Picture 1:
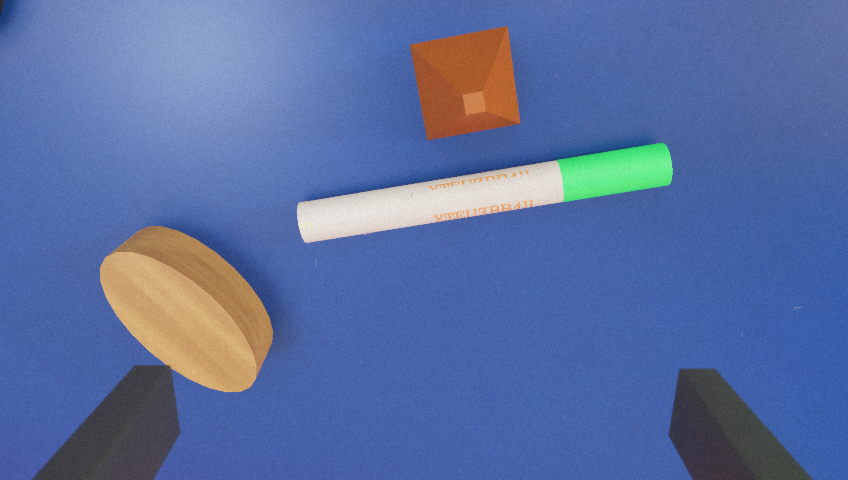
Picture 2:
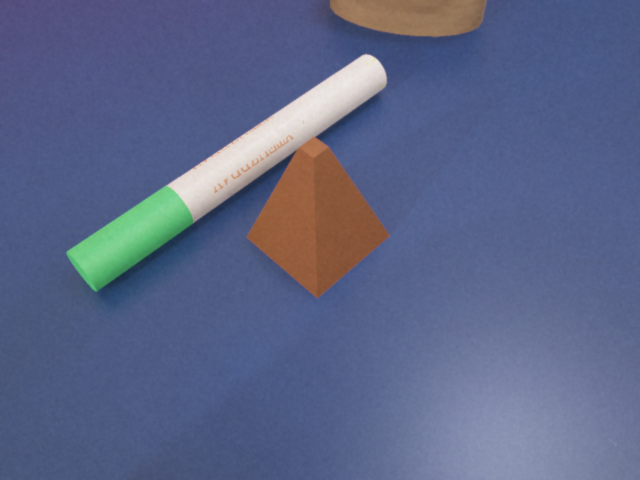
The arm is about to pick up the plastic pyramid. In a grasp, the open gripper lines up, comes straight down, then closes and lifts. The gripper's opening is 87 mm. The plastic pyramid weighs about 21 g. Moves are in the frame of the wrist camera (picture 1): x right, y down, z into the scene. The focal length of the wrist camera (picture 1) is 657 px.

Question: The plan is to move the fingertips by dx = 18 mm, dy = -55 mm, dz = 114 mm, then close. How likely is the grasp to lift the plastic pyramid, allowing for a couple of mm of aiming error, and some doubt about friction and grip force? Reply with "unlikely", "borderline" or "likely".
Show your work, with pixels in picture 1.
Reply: Open fingertips: (350, 163) and (599, 164)
Their height above the table: 27 mm
Way in: clear.
Between the pads: nothing. They close 6 mm to the side of it.
Answer: unlikely

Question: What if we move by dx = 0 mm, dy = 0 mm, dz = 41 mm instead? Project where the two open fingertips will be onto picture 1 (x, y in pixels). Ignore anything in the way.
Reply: (241, 358) and (607, 360)

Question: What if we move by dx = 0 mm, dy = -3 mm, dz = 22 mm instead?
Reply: (216, 359) and (632, 362)

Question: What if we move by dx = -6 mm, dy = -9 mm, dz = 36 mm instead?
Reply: (209, 322) and (589, 325)

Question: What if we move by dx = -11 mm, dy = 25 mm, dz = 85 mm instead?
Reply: (244, 414) and (530, 416)
